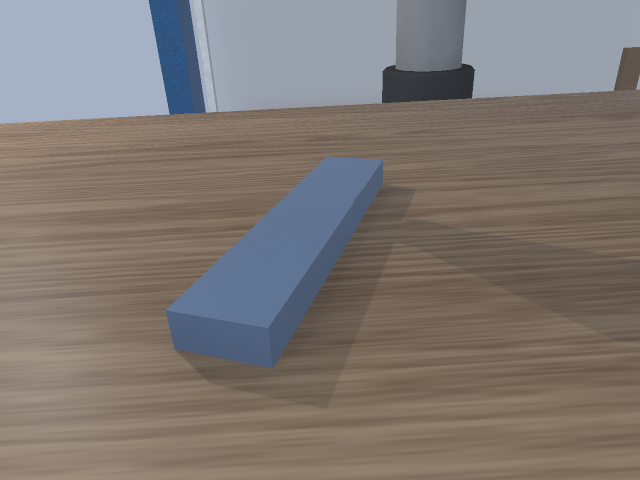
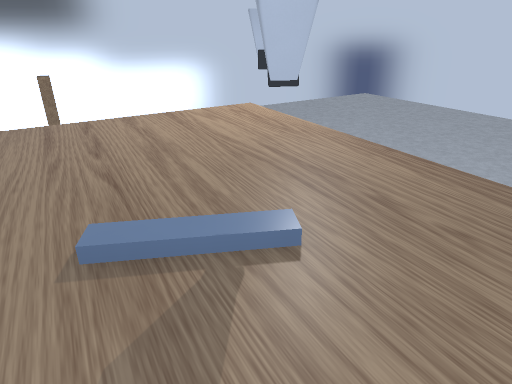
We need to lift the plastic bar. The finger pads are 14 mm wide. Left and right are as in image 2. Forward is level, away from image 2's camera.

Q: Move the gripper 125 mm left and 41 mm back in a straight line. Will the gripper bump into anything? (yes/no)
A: no
